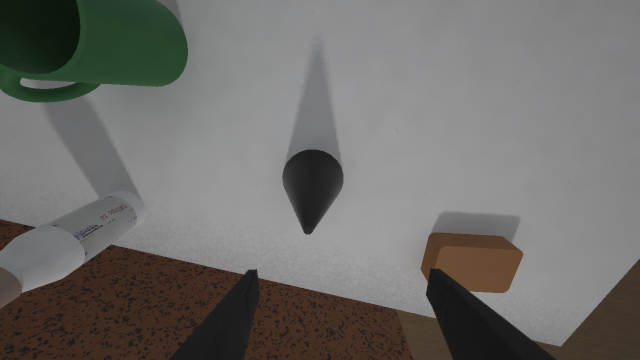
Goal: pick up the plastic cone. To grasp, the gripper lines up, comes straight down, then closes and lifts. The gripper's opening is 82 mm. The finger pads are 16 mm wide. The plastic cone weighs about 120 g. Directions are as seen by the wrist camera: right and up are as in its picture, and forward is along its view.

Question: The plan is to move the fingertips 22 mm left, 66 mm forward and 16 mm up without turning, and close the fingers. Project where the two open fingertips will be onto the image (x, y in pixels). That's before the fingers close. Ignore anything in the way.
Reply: [251, 224] and [359, 223]

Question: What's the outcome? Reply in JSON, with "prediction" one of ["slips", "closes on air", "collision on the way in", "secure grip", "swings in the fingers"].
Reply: {"prediction": "secure grip"}

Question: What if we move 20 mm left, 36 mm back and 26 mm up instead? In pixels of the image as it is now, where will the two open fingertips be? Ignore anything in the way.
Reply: [171, 251] and [417, 249]

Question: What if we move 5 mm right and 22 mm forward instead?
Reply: [278, 266] and [419, 265]
